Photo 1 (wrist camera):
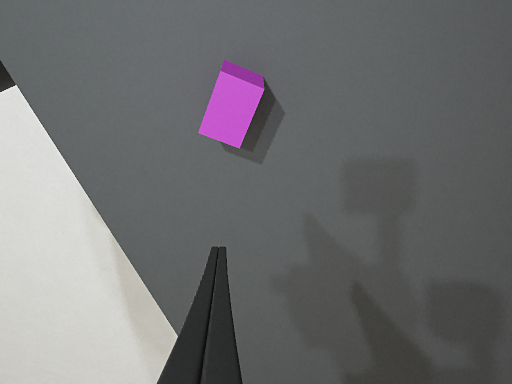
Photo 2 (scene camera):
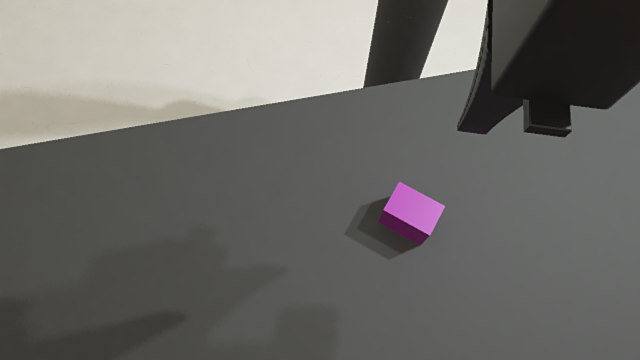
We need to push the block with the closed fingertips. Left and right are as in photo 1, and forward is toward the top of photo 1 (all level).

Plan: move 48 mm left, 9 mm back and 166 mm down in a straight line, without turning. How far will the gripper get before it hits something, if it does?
All the way
